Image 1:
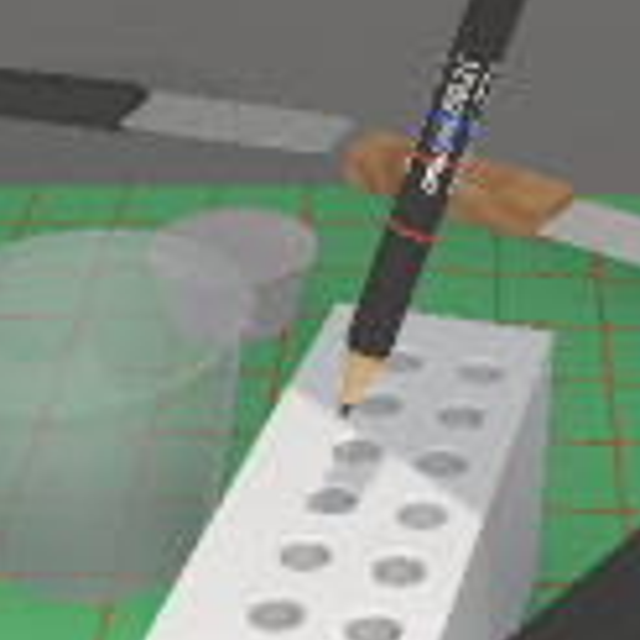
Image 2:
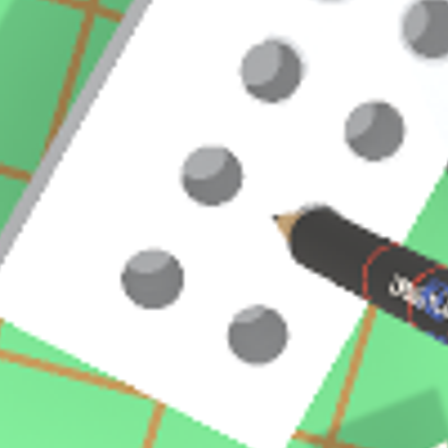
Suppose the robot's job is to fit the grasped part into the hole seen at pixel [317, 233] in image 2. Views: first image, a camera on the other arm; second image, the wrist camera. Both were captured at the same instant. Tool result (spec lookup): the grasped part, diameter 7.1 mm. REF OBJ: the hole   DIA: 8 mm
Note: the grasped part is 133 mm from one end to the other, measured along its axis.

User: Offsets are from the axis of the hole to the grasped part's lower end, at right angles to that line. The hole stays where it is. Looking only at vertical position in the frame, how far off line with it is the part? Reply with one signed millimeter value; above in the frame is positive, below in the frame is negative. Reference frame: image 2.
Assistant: +6 mm
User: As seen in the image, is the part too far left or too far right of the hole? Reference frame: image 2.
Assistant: Too far left
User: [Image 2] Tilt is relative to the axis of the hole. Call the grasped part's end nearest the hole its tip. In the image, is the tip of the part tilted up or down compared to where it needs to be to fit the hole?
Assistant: up
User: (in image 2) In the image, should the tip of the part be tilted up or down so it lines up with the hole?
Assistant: down
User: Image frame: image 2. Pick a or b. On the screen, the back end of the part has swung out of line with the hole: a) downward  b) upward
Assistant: a
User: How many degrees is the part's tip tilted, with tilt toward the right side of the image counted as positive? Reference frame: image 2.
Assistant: -17°
